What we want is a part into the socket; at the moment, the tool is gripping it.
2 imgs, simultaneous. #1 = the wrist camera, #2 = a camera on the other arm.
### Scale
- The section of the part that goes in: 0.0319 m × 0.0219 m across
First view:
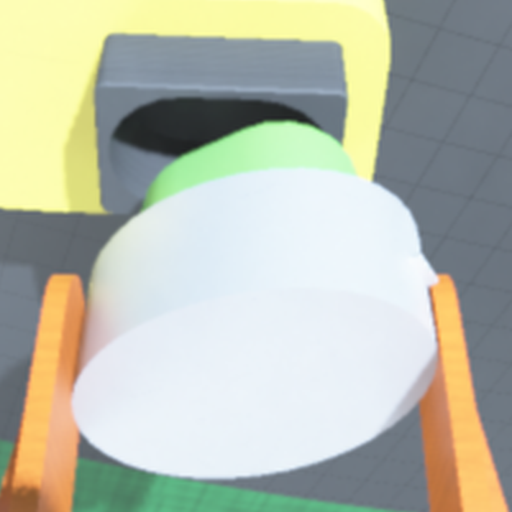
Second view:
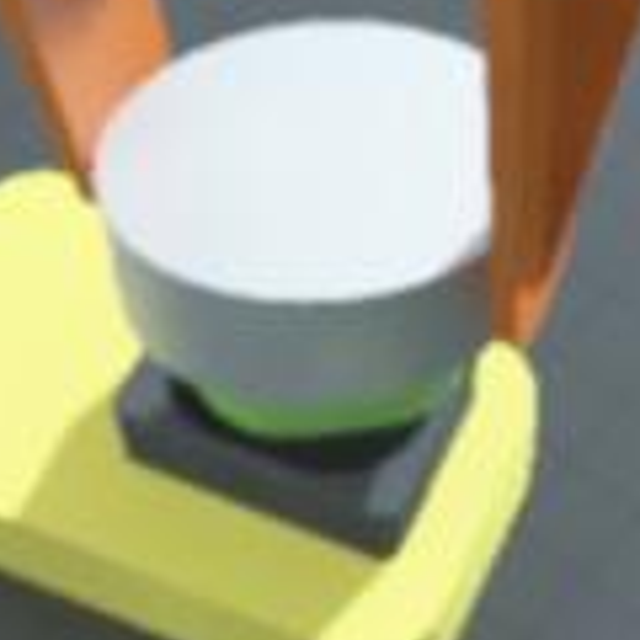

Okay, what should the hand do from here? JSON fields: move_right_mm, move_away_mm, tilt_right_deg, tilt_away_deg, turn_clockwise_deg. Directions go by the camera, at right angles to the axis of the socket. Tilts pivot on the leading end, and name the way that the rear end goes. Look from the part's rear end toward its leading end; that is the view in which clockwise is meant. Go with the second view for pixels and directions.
{"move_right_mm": -4.1, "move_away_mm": 2.1, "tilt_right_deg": -1, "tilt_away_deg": -3, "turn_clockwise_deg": 32}

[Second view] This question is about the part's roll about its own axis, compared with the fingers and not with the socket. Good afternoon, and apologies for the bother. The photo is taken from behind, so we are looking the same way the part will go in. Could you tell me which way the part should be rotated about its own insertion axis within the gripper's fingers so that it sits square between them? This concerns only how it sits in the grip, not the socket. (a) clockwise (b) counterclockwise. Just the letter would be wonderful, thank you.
a

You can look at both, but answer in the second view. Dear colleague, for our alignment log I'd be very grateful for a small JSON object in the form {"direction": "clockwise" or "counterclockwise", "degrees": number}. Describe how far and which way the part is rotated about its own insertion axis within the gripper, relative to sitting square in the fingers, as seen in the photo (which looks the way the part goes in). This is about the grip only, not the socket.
{"direction": "counterclockwise", "degrees": 29.5}
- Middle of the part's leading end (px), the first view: (250, 192)
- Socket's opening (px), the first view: (219, 157)
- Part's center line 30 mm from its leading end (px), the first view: (250, 350)
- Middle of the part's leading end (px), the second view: (330, 352)
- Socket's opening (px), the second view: (296, 371)
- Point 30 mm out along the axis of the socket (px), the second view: (282, 233)
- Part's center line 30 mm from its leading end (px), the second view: (325, 196)
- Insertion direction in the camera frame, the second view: [-0.01, 0.46, 0.89]
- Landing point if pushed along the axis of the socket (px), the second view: (333, 384)
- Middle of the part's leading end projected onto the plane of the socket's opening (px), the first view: (250, 157)
